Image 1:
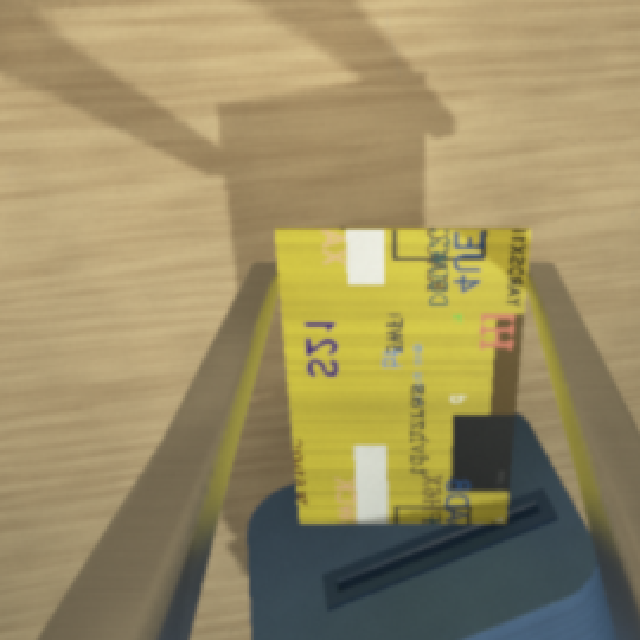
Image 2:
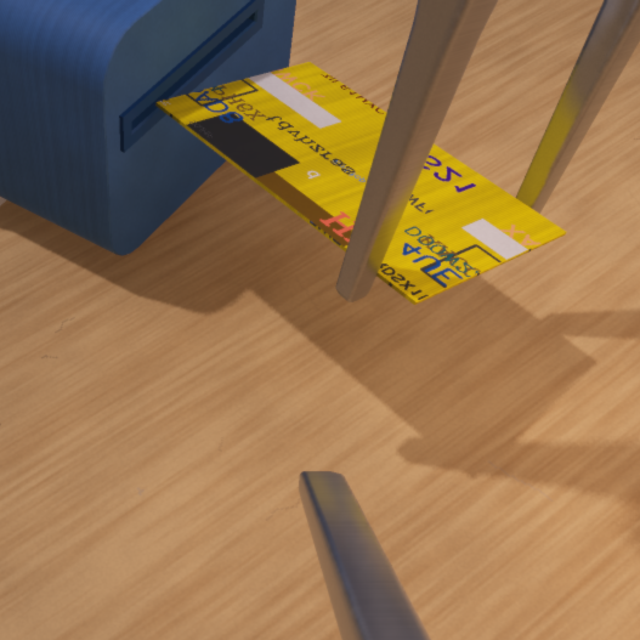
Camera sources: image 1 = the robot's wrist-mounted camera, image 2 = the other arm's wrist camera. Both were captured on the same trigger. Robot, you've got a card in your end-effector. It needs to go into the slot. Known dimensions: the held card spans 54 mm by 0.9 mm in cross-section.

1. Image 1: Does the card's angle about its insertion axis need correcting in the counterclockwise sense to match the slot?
Yes.

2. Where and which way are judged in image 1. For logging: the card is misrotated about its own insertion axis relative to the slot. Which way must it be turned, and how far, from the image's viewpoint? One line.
counterclockwise 12 degrees

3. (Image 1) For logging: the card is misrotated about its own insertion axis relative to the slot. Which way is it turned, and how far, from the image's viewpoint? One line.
clockwise 12 degrees

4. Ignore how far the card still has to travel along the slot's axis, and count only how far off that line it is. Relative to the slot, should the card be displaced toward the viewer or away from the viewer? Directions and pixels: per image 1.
Toward the viewer

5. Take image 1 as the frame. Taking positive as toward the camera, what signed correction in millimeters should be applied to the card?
+5.2 mm

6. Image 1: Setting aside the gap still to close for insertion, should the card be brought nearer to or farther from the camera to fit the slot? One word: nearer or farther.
nearer

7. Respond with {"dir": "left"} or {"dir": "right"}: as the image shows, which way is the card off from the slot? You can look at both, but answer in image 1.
{"dir": "left"}

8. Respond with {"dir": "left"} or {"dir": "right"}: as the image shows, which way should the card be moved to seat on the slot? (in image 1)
{"dir": "right"}

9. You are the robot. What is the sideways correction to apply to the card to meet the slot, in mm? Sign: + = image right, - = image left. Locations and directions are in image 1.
+6.2 mm

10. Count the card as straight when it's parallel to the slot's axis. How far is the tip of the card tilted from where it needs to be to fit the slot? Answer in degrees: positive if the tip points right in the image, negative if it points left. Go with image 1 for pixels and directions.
-16°

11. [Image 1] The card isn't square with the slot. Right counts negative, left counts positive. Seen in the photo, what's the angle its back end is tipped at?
-16°

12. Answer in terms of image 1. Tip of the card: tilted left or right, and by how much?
Left by 16°
